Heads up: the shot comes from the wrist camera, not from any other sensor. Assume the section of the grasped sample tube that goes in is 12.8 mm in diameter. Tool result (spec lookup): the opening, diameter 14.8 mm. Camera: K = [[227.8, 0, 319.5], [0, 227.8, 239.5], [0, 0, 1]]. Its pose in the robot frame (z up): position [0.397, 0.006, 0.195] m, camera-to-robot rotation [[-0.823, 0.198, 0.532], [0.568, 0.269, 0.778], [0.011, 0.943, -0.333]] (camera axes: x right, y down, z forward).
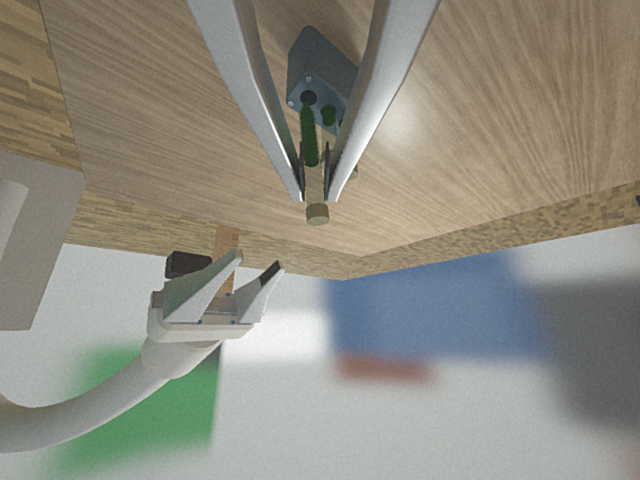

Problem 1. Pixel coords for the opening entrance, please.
(308, 98)
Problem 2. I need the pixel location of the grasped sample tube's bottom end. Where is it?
(305, 103)
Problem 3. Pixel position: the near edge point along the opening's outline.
(308, 89)
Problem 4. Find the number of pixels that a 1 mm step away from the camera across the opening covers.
1.1
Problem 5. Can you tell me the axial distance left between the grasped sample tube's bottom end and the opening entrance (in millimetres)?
10.9
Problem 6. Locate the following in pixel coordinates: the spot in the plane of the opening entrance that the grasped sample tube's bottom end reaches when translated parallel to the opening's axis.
(305, 93)
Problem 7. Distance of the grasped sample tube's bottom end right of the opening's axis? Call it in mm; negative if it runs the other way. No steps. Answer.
-2.5
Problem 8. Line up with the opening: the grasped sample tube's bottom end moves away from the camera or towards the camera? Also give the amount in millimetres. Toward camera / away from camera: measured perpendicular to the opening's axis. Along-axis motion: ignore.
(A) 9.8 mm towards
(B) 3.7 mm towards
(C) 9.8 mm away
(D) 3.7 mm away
D
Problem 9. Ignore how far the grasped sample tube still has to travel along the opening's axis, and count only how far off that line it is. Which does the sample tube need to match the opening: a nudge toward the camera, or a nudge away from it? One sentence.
It needs a nudge away from the camera.
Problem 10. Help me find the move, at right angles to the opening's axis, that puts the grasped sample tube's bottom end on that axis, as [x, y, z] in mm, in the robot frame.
[0.3, 4.5, 0.0]
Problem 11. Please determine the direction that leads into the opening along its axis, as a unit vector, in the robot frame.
[0.00, 0.00, -1.00]
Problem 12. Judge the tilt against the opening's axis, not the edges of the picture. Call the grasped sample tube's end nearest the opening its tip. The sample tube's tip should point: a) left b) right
b
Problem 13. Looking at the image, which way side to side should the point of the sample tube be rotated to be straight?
Right
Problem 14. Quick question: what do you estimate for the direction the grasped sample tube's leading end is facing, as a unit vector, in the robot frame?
[0.07, -0.06, -1.00]
